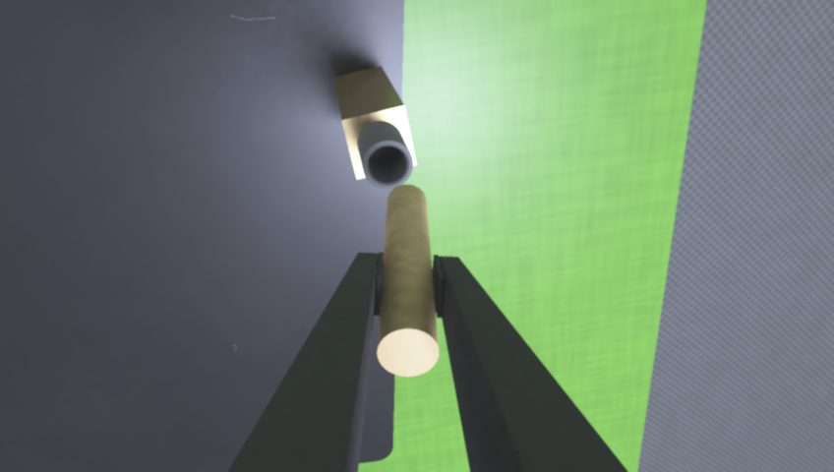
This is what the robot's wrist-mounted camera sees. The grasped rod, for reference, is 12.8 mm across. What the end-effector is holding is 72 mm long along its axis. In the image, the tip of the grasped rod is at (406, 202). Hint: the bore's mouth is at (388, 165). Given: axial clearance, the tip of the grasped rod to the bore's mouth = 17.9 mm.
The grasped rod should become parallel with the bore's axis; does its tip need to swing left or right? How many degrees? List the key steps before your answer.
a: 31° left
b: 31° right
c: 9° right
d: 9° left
Tip at (406, 202)
50 mm back along its center line: (407, 291)
If it were straight, that would be at (437, 285)
The difference has a component of 30.7 px left
At about 4.12 px/mm, that's 30.7 / 4.12 = 7.5 mm
Its rear end leans asin(7.5 / 50) = 9° that way, so its tip points right
=> d

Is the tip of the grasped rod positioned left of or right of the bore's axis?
right

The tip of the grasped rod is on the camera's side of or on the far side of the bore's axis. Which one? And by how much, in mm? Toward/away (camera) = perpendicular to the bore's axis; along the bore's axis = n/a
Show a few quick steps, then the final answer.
Tip at (406, 202), bore at (388, 165)
Gap along the axis ≈ 17.9 mm
Pushed straight in, it lands at (399, 181)
Its miss has a component of 19.3 px away from the camera
Scale that way ≈ 2.69 px/mm
Offset = 19.3 / 2.69 = 7.2 mm
=> 7.2 mm to the far side

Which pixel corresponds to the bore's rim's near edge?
(381, 147)

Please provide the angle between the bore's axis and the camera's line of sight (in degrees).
21

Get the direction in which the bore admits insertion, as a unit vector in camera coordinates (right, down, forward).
[-0.17, -0.45, 0.88]

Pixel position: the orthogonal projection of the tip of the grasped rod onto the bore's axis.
(394, 185)
